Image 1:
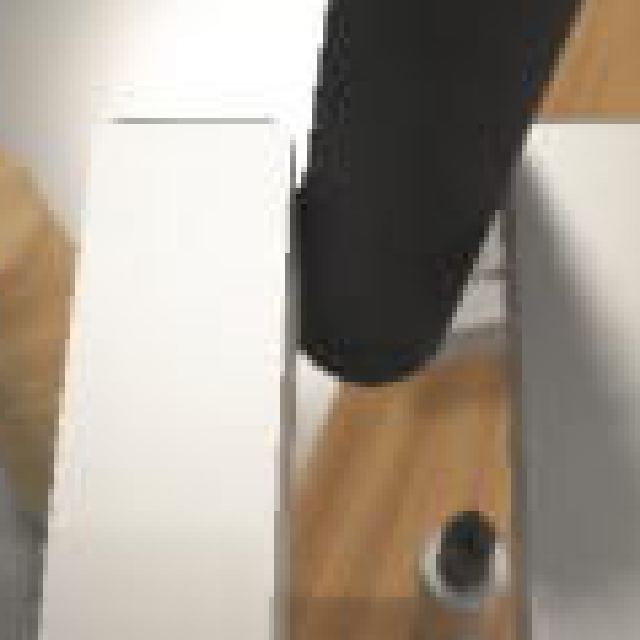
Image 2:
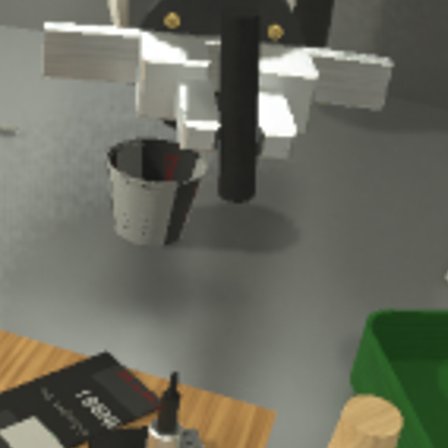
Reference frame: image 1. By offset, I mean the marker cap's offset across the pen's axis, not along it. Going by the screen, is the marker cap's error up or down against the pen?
The error is down on the screen.
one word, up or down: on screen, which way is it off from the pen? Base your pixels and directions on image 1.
down
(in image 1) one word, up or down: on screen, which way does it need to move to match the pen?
up
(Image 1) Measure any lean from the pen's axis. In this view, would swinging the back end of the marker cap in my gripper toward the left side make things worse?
No
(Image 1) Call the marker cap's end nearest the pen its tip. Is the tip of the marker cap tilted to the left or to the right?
The tip is tilted to the left.
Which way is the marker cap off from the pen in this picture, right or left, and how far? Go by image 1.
Left, 9.9 mm
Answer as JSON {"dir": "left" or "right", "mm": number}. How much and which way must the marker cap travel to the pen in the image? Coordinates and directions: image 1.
{"dir": "right", "mm": 9.9}
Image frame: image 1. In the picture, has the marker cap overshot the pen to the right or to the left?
It has overshot to the left.
